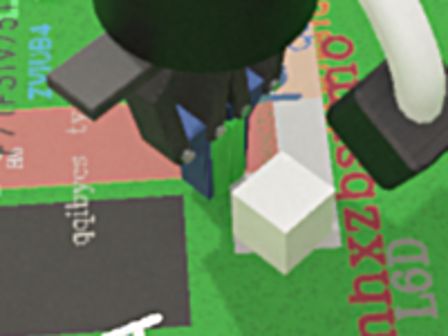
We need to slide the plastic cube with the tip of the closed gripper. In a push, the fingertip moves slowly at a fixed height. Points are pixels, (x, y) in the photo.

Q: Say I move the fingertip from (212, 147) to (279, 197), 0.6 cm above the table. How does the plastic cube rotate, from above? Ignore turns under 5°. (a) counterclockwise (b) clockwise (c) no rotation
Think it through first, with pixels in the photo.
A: In the photo, it goes mostly right.
The center of mass is at (283, 213). Projected to the push's height, it's at (283, 223).
The push's line passes above the center of mass.
Pushing right, above the center of mass, turns it clockwise.
Answer: b
